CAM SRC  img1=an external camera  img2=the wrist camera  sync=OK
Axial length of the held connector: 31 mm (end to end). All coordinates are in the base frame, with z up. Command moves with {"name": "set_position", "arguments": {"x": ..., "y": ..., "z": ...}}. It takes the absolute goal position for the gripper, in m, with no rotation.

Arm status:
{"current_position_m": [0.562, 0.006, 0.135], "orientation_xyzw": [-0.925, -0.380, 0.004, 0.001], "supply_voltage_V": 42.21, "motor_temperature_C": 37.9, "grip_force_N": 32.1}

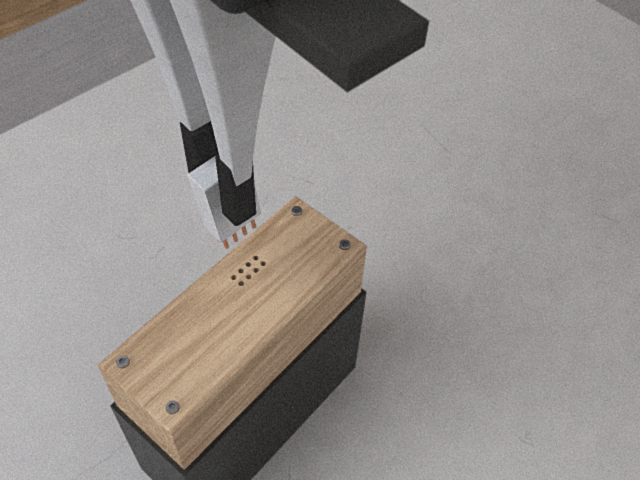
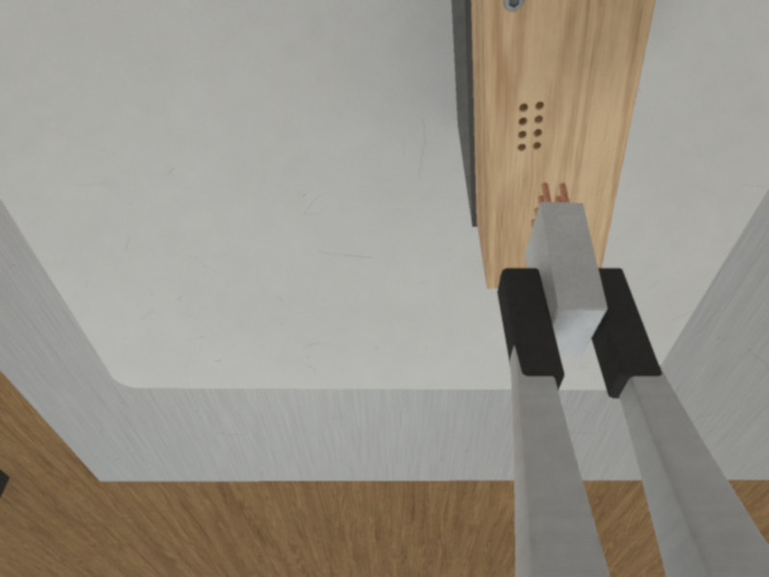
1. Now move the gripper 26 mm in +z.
{"name": "set_position", "arguments": {"x": 0.562, "y": 0.006, "z": 0.161}}
